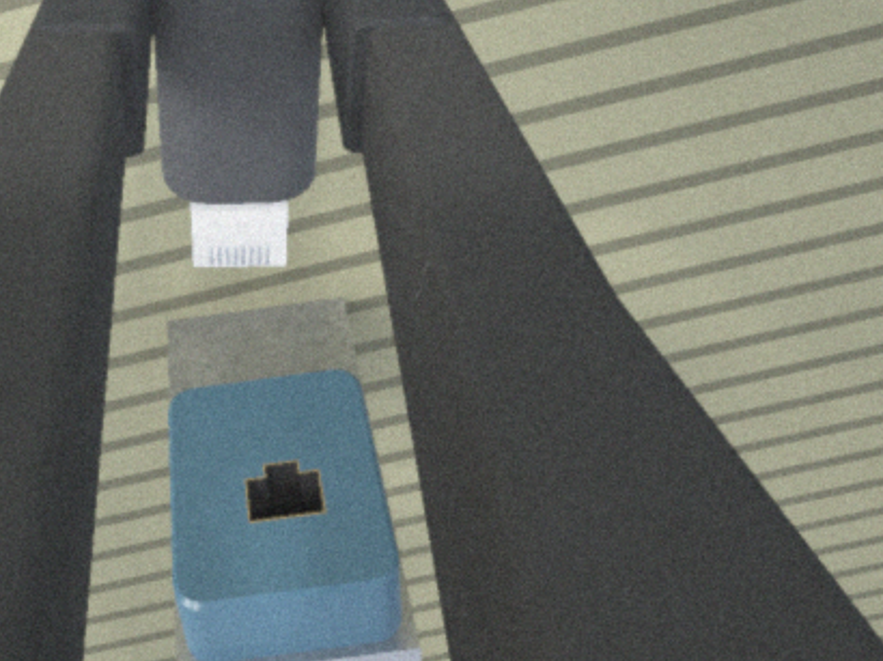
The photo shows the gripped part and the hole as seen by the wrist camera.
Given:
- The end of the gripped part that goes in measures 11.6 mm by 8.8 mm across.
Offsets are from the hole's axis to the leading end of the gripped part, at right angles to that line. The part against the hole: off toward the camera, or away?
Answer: toward the camera
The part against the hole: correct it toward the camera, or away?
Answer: away
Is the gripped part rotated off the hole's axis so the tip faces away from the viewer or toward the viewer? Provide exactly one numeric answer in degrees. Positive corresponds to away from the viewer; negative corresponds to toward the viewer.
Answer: 4
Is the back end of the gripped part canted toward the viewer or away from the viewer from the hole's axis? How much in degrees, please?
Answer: 4 degrees toward
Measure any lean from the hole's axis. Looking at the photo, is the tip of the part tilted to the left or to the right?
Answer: To the left.
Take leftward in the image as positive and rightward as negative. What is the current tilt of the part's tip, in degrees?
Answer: 6°
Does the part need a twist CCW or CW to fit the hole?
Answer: It needs a 3° twist CCW.
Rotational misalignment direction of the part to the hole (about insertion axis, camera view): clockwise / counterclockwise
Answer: clockwise
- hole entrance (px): (284, 495)
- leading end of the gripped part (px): (238, 247)
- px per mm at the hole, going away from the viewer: 5.8
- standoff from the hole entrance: 63.8 mm
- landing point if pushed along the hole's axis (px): (282, 538)
